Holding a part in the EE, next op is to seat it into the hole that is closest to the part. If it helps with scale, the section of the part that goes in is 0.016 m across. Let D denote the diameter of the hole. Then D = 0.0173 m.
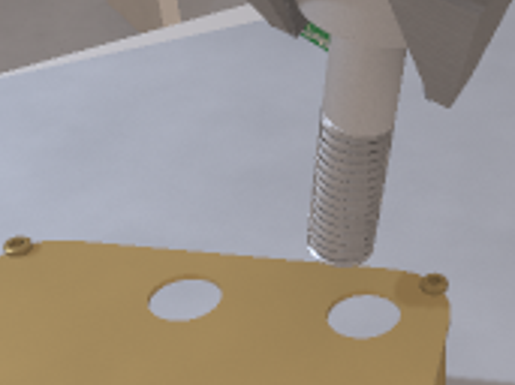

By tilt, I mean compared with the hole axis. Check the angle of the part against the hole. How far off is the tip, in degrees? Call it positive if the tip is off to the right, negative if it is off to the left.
-10°
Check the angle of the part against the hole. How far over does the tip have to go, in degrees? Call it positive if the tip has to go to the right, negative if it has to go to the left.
+10°
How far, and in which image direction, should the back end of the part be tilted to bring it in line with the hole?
10° to the left
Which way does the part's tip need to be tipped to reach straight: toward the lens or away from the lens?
Toward the lens, by 6°.
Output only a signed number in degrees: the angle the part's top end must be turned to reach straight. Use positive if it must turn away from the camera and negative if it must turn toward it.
6
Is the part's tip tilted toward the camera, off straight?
No.
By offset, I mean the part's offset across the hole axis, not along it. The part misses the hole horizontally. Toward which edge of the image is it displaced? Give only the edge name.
left
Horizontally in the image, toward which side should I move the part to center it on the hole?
The right.
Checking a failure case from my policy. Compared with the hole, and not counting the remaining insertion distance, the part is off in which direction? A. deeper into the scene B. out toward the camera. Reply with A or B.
A
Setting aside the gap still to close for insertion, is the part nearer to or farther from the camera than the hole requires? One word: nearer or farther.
farther
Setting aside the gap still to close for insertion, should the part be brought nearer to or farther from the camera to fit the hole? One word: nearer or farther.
nearer
